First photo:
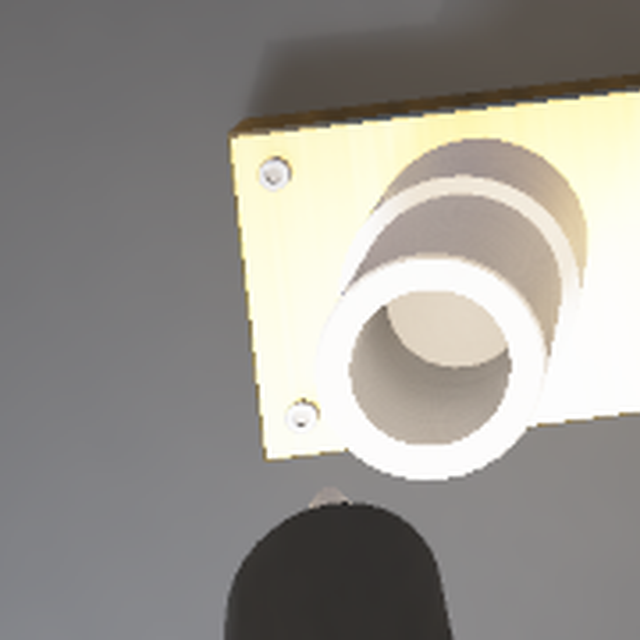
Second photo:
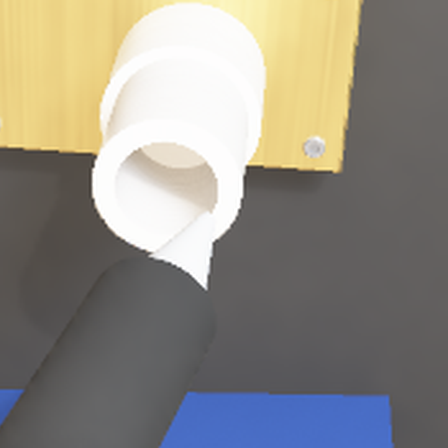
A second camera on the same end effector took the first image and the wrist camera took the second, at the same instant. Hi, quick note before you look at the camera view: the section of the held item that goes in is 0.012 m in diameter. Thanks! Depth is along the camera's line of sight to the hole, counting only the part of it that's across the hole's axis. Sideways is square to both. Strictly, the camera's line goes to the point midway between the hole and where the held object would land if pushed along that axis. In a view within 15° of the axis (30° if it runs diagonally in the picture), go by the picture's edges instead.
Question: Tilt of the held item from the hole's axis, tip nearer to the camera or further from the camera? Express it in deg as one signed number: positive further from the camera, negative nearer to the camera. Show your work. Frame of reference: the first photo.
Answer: Tip at (328, 499)
20 mm back along its center line: (333, 583)
If it were straight, that would be at (282, 599)
The difference has a component of 30.6 px nearer to the camera
At about 12.24 px/mm, that's 30.6 / 12.24 = 2.5 mm
Its rear end leans asin(2.5 / 20) = 7° that way, so its tip points further from the camera
Final answer: 7
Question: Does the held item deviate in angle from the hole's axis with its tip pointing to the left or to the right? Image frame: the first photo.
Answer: Left
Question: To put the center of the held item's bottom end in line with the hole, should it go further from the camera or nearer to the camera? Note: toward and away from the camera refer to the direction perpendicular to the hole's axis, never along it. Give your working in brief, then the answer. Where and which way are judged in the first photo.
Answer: The first photo: tip at (328, 499), hole at (430, 368)
The second photo: tip at (207, 219), hole at (166, 189)
Let g be the gap along the axis, d the offset away from the first photo's camera, and s the offset to the right in the first photo
s ≈ -4.0 mm
In the first photo it looks 13.7 mm out along the axis: 0.34 g + 0.94 d + 0.03 s = 13.7
In the second photo it looks 3.0 mm out along the axis: 0.47 g - 0.83 d - 0.31 s = 3.0
Solving: g = 18.1 mm, d = 8.1 mm
Final answer: Nearer
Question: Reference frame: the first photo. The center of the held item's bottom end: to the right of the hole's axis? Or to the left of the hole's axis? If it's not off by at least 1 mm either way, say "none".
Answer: Left
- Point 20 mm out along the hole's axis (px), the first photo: (400, 442)
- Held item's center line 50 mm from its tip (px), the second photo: (85, 430)
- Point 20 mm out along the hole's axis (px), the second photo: (152, 254)
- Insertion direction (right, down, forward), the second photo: [0.10, -0.56, 0.82]
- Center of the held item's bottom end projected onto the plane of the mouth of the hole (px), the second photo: (216, 163)
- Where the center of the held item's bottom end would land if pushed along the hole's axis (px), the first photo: (362, 427)
